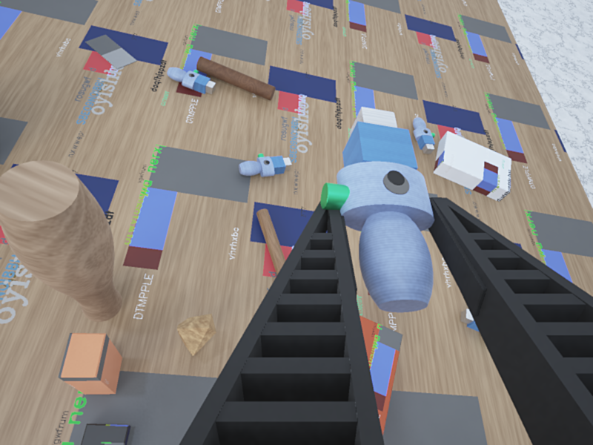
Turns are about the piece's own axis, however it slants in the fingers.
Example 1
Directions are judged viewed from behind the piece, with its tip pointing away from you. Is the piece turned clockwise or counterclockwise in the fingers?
clockwise

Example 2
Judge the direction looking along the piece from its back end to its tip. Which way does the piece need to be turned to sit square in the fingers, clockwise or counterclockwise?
counterclockwise

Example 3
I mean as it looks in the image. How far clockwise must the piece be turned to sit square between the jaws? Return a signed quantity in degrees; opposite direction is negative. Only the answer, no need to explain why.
-13.5
